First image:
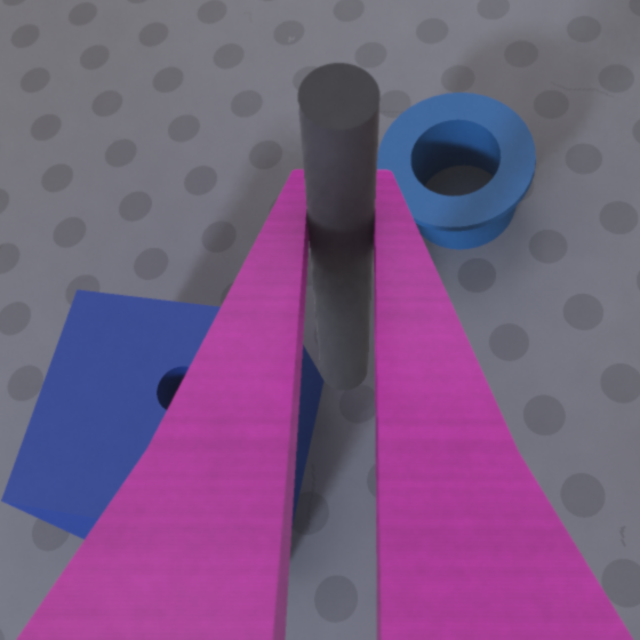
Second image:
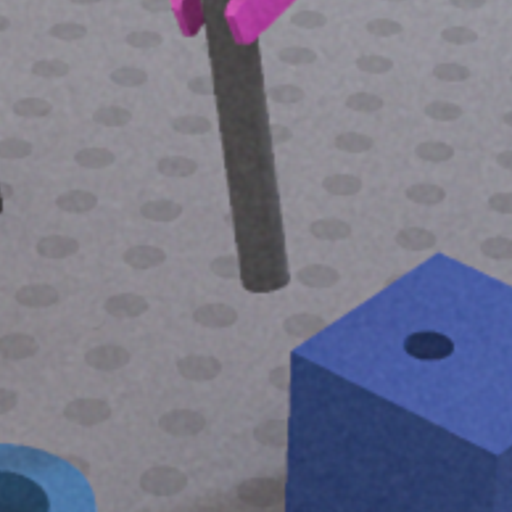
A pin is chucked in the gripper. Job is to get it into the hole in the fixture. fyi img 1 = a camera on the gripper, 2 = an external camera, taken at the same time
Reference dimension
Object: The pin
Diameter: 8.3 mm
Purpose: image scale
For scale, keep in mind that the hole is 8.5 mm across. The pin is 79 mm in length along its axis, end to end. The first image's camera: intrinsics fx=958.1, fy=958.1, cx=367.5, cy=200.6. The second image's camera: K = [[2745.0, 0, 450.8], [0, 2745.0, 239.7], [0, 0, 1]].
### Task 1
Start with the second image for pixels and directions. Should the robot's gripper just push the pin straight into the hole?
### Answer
Not yet. Tilt the pin's back end 9° to the right and 4° toward the viewer, pivoting on its bottom. Move the pin 28 mm to the right and 12 mm toward the viewer. Then slide it straight in.
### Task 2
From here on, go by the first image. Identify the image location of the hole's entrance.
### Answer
(179, 389)
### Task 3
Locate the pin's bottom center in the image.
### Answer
(344, 367)
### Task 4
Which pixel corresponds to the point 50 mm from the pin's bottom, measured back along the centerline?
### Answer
(341, 230)
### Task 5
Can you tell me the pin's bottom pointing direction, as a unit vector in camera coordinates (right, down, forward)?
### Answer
[-0.02, 0.50, 0.87]
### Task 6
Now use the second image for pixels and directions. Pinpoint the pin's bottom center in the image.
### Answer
(265, 280)
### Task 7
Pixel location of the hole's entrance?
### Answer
(428, 345)
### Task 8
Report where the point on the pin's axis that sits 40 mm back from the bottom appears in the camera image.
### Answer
(236, 65)
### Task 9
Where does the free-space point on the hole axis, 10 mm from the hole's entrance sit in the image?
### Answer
(432, 295)
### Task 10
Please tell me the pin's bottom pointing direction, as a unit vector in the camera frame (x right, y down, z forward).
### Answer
[0.09, 0.87, 0.48]
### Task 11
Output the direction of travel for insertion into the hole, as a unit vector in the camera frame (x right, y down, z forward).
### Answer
[-0.06, 0.84, 0.54]
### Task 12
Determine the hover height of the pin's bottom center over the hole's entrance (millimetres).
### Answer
3 mm
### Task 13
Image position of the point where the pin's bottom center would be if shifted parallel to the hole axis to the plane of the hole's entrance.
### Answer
(265, 295)
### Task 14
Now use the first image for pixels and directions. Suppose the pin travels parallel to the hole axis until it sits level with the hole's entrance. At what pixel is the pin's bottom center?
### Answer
(347, 373)
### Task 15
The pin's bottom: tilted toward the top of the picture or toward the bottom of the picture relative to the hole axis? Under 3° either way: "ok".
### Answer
ok
